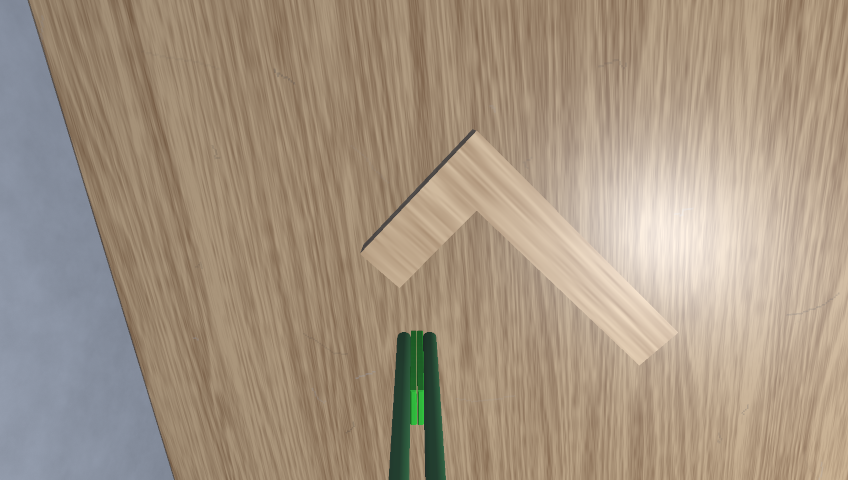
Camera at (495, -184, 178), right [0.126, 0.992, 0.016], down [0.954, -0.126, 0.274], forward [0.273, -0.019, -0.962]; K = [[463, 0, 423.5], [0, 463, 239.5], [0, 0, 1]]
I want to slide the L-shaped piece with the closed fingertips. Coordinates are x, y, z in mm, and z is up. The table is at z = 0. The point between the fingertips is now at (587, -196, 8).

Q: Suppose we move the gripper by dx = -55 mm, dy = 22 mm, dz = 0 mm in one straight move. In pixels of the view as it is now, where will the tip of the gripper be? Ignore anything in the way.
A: (456, 206)

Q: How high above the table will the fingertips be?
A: 8 mm

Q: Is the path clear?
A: No.

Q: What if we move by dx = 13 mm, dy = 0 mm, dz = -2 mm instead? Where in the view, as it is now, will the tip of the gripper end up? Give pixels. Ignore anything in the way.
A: (420, 371)

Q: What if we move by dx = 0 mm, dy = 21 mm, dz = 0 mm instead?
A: (467, 339)

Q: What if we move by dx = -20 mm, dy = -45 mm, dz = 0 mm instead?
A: (297, 313)

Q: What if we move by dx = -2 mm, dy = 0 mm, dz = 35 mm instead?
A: (416, 392)

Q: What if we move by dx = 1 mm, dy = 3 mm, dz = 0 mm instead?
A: (425, 345)

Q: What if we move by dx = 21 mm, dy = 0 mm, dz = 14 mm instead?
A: (423, 409)
